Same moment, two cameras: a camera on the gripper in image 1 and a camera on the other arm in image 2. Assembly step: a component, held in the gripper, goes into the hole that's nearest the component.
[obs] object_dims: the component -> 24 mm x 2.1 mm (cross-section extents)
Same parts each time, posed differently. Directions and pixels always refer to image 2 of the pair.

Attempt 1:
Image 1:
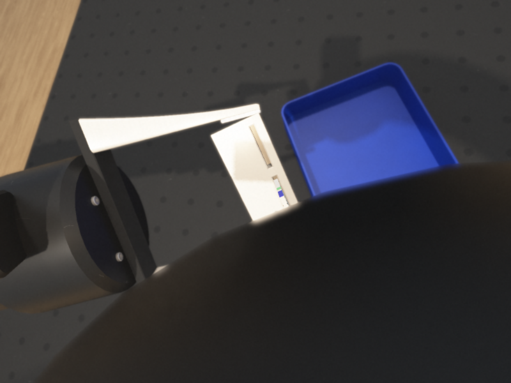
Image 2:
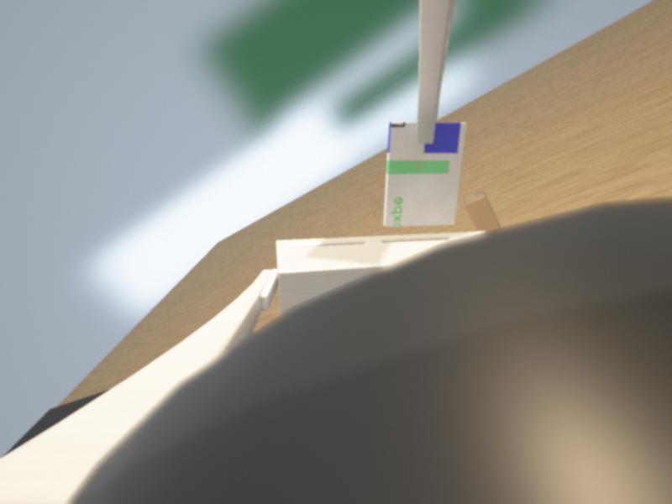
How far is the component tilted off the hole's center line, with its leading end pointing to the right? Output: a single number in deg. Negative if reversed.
0
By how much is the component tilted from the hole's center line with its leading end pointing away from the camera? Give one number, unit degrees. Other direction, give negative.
0
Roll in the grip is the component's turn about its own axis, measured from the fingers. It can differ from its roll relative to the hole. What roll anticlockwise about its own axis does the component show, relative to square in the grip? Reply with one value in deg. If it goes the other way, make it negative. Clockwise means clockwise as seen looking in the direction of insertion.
+27
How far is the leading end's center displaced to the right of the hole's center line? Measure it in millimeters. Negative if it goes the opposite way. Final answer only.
0
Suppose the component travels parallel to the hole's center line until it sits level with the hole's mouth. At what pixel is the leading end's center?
(417, 239)
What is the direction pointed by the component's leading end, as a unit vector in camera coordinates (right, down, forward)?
[-0.01, 0.94, 0.33]

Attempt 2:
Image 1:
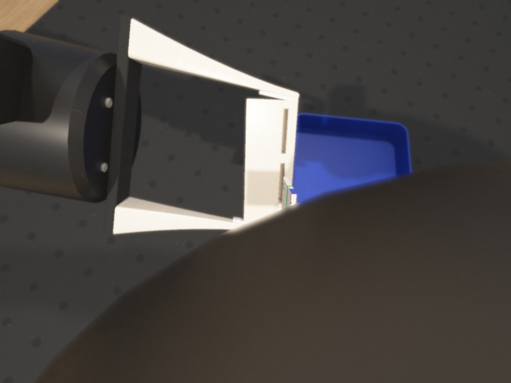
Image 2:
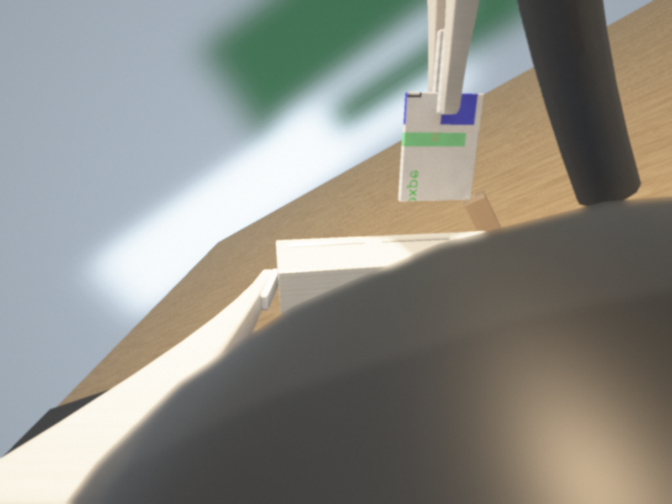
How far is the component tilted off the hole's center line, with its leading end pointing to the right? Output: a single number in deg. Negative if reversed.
0
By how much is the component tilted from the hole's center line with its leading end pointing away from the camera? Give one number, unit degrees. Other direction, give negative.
0
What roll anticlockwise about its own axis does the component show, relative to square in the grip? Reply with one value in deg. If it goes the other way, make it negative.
0
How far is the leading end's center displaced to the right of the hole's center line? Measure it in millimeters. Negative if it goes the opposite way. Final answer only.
+4
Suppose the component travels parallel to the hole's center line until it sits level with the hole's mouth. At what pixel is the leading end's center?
(430, 238)
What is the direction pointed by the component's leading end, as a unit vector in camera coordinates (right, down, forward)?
[-0.01, 0.94, 0.33]

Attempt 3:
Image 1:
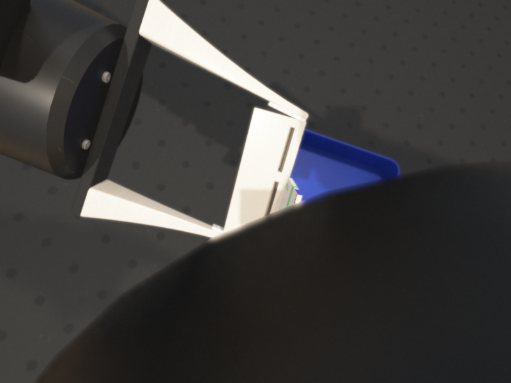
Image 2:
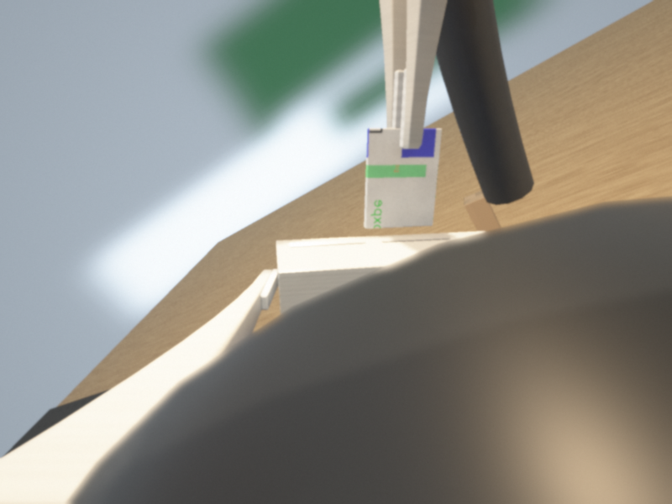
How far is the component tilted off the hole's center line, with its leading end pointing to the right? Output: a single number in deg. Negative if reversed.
0
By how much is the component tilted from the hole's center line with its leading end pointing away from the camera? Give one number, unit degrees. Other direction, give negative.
0
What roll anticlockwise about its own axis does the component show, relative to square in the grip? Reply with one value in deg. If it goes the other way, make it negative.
-13
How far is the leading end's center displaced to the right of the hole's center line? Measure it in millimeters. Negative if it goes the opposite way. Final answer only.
-7
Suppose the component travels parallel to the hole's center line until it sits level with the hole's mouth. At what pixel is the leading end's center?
(398, 235)
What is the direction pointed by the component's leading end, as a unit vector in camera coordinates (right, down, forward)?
[-0.01, 0.94, 0.33]

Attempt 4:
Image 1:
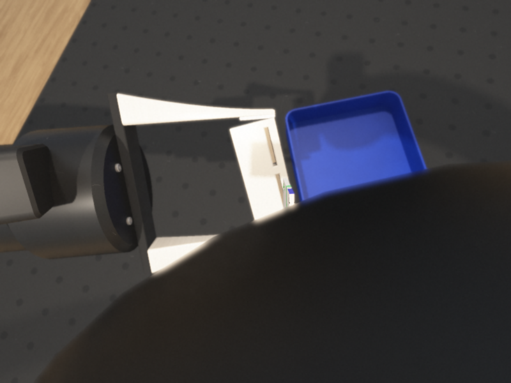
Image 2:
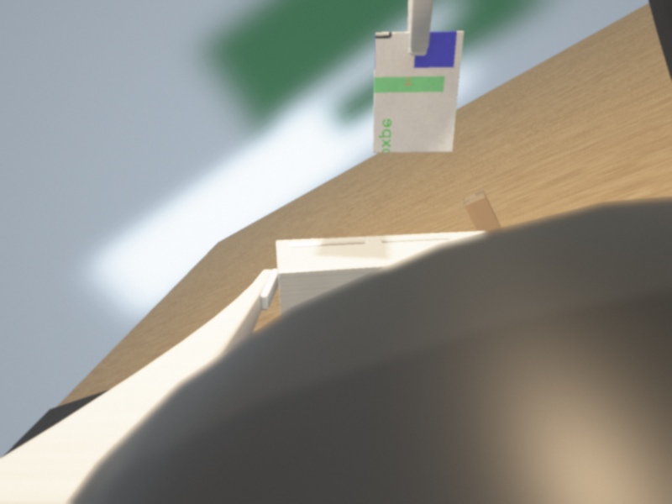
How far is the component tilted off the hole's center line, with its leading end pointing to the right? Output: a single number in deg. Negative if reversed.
+1
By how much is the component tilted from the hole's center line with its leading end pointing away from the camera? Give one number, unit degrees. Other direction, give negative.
+1
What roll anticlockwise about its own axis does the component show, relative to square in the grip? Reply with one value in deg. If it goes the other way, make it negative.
+4
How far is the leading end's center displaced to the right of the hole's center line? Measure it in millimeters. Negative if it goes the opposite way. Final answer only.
-4
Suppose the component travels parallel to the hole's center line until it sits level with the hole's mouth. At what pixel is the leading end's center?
(405, 240)
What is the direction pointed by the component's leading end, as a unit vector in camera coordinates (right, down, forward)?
[0.01, 0.94, 0.35]
